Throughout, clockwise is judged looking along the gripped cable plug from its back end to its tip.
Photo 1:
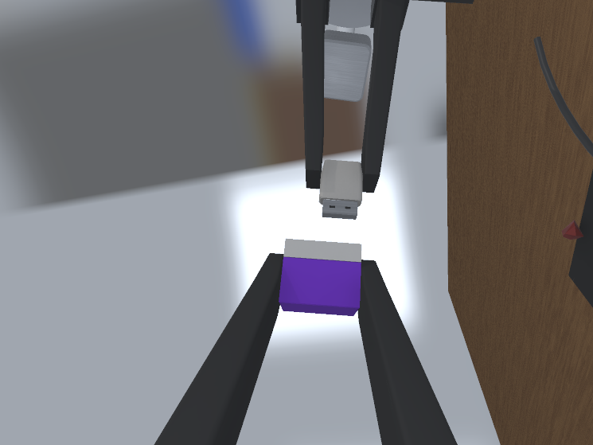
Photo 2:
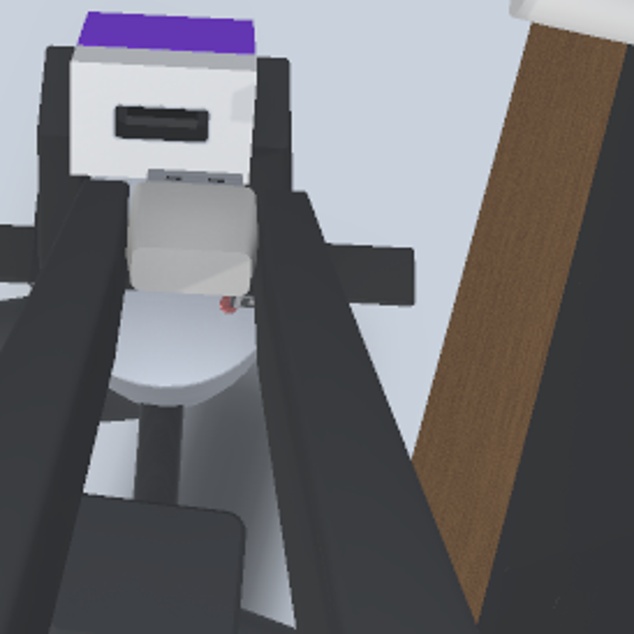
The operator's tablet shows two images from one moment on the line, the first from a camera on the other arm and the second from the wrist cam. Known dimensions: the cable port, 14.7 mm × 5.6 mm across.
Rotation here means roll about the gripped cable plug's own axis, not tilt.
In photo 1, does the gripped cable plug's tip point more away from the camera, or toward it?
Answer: Toward
